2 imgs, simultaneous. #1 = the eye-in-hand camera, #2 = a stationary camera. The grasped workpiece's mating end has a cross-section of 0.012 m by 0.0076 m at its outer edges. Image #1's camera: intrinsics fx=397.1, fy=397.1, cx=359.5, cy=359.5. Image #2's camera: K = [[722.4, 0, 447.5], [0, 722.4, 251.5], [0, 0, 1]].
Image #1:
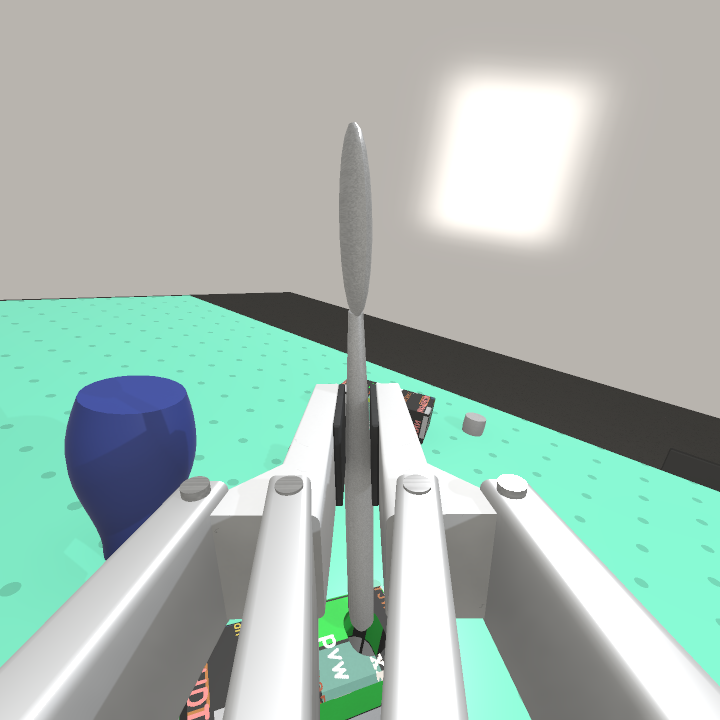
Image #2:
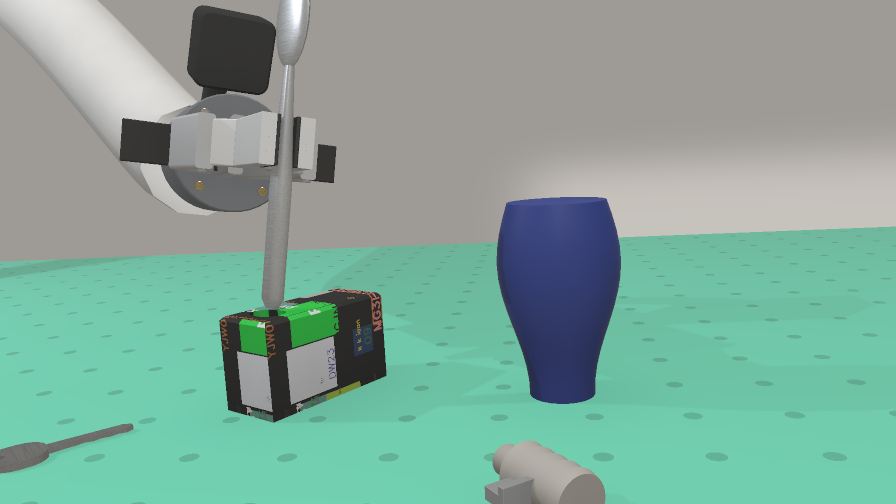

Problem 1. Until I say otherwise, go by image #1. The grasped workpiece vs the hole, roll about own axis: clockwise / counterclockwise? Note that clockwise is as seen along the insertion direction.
clockwise
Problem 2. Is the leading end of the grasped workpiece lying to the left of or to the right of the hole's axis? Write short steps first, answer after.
Leading end at (360, 620), hole at (364, 630)
Gap along the axis ≈ 2.3 mm
Pushed straight in, it lands at (359, 626)
Its miss has a component of 5.8 px left
Scale that way ≈ 3.03 px/mm
Offset = 5.8 / 3.03 = 1.9 mm
Answer: left
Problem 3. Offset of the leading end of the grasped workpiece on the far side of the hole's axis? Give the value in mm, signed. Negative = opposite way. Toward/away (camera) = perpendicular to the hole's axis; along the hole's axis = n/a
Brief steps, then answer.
Image #1: leading end at (360, 620), hole at (364, 630)
Image #2: leading end at (271, 307), hole at (267, 313)
Let g be the gap along the axis, d the offset away from image #1's camera, and s the offset to the right in image #1
s ≈ -1.9 mm
In image #1 it looks 2.2 mm out along the axis: 0.63 g + 0.77 d + 0.01 s = 2.2
In image #2 it looks 2.1 mm out along the axis: 0.98 g - 0.2 d - 0.01 s = 2.1
Solving: g = 2.3 mm, d = 1.0 mm
Answer: +1.0
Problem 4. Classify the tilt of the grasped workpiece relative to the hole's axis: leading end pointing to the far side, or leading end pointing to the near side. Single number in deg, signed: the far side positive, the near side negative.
+3
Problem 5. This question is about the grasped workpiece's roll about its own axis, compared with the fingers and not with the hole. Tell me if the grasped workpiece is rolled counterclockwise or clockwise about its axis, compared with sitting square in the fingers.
counterclockwise
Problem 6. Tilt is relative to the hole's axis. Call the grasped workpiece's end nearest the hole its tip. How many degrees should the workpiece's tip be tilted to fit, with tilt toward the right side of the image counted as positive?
-9°
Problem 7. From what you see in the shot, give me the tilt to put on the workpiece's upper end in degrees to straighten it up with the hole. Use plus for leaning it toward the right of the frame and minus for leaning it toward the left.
9°
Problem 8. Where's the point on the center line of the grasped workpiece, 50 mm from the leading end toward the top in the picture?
(358, 496)
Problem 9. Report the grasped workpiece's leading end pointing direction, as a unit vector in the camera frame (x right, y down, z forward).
[0.01, 0.95, 0.33]
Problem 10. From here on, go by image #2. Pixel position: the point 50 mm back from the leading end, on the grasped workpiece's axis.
(280, 193)
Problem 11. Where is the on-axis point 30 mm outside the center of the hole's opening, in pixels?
(261, 245)
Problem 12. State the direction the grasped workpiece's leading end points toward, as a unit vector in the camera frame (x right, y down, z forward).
[-0.08, 1.00, 0.03]
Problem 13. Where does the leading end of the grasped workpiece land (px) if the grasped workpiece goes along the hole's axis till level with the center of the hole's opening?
(272, 312)
